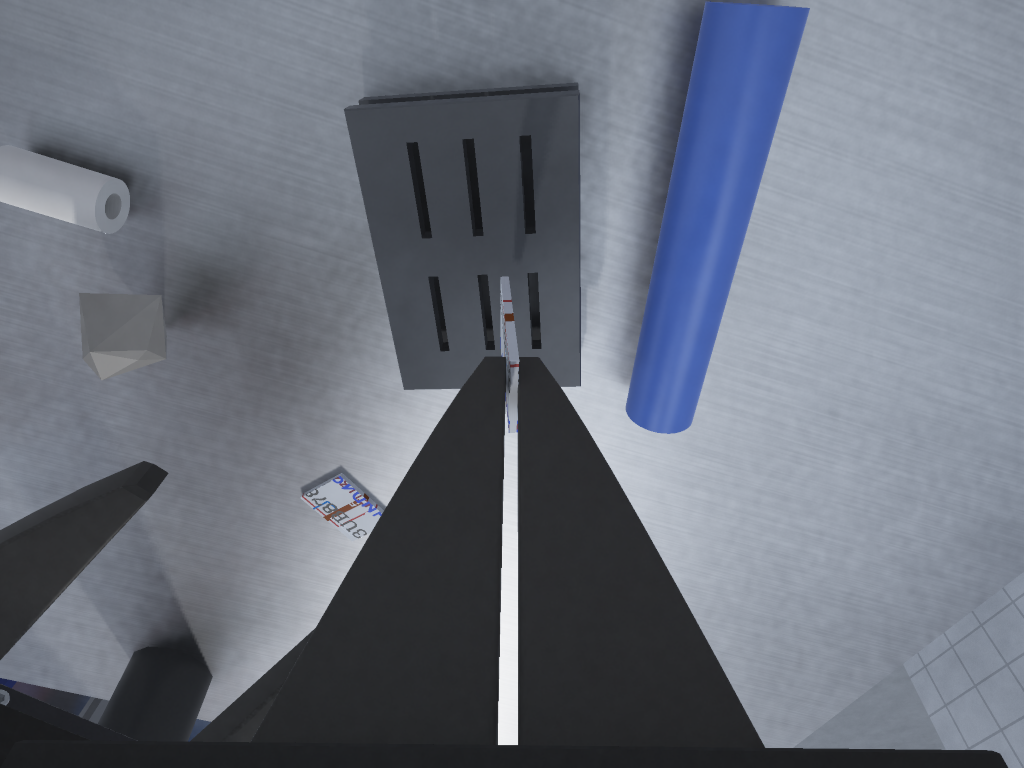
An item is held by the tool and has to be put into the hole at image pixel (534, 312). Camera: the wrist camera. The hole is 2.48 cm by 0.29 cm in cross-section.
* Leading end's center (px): (504, 313)
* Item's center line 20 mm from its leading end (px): (509, 364)
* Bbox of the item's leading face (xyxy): [500, 276, 508, 347]
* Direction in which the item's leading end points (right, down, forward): [-0.08, -0.70, 0.71]
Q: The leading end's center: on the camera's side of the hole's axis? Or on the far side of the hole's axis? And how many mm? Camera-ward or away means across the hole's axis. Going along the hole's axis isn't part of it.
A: 5 mm to the camera's side
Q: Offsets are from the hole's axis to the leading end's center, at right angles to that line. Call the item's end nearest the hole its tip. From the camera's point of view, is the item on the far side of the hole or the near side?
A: The near side
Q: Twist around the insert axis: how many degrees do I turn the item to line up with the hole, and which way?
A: 5°, counterclockwise
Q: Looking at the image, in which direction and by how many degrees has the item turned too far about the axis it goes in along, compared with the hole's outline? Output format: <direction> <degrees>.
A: clockwise 5
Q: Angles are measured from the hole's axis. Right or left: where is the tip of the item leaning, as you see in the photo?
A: left
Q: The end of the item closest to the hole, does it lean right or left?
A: It leans left.
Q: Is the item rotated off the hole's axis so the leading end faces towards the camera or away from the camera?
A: Towards
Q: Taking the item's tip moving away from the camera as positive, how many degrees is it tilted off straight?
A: -9°
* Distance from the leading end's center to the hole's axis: 10 mm
